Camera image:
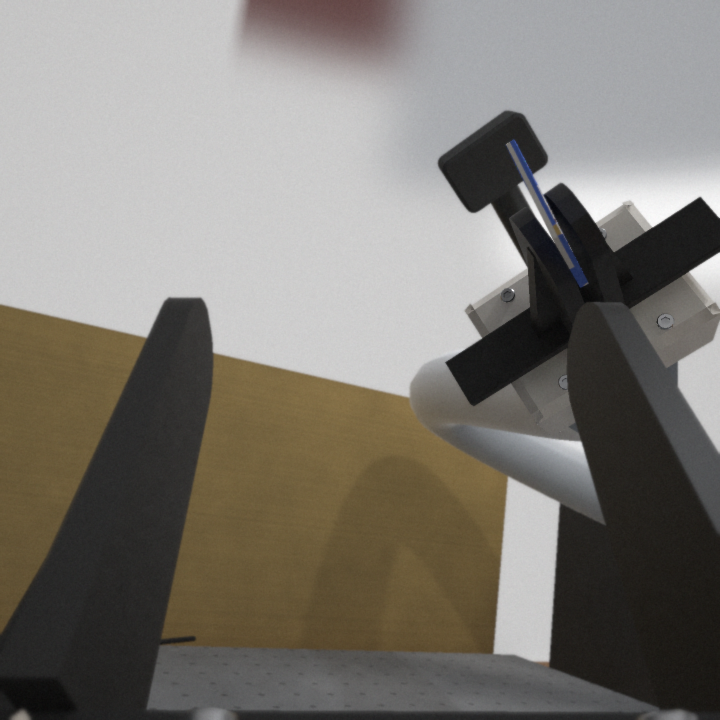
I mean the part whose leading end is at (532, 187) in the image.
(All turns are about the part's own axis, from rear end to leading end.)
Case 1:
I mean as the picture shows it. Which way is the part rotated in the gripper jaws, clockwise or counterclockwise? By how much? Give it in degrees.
clockwise, 9°

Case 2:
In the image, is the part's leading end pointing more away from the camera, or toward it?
toward
